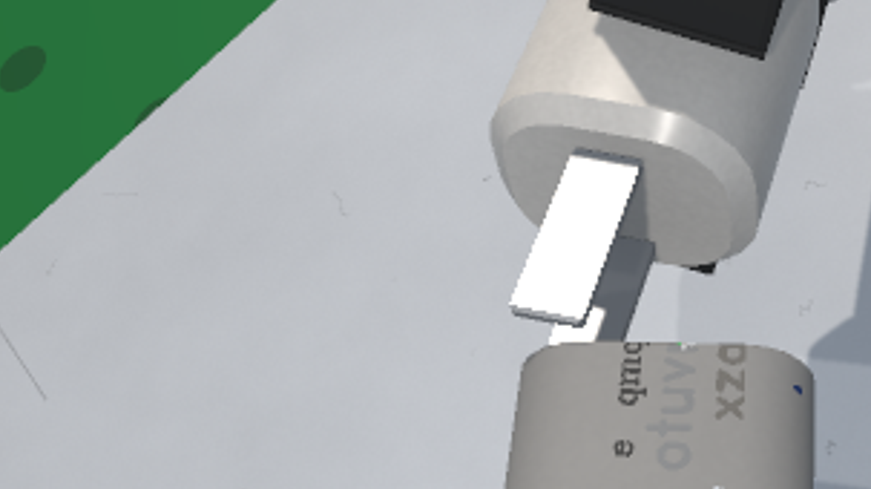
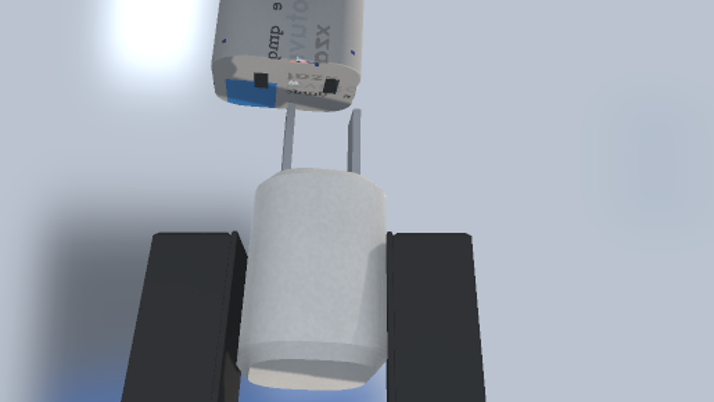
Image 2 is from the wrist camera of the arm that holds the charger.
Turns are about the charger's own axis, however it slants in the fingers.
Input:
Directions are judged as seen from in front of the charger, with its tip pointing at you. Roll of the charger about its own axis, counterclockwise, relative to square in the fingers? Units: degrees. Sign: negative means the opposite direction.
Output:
11

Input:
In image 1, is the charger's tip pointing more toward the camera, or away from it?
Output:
Toward
